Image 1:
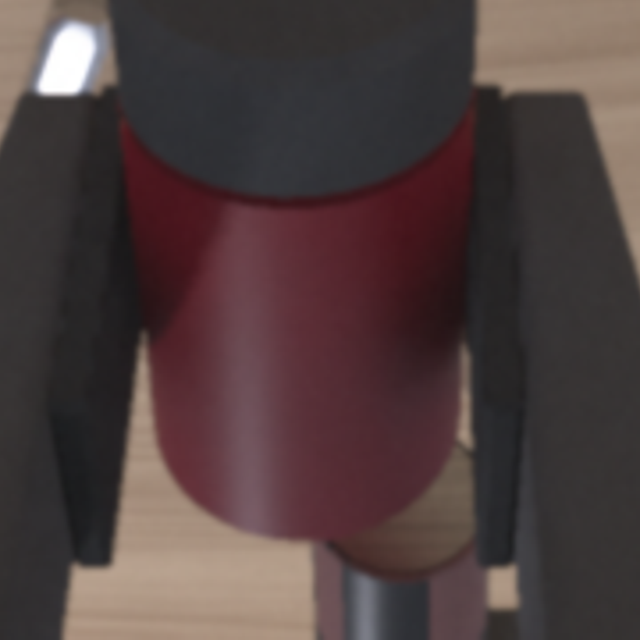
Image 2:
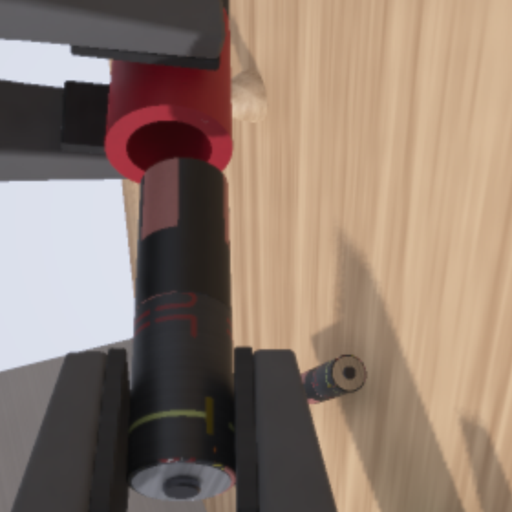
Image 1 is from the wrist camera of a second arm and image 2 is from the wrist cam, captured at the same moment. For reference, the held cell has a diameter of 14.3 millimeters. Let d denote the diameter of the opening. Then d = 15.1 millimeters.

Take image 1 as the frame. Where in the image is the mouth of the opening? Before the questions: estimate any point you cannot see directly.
(307, 403)

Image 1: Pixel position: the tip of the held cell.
(400, 495)

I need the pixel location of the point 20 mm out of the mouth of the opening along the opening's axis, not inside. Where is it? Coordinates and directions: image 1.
(313, 567)

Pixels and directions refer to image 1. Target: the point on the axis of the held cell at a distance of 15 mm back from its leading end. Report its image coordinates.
(401, 607)

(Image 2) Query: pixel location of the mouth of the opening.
(169, 149)

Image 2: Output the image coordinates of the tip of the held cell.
(184, 185)

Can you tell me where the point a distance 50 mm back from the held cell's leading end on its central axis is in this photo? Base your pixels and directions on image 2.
(181, 483)

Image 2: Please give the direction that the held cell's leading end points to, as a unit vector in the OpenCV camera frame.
[-0.03, -0.79, 0.61]

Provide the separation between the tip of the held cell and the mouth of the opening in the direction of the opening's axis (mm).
13.3 mm

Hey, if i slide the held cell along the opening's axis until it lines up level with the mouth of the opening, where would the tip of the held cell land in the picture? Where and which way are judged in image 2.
(185, 124)

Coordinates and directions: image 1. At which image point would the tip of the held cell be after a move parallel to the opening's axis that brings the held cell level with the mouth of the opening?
(402, 384)

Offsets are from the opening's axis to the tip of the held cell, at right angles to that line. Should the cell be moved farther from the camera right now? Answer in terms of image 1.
No

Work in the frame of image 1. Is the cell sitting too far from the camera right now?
Yes
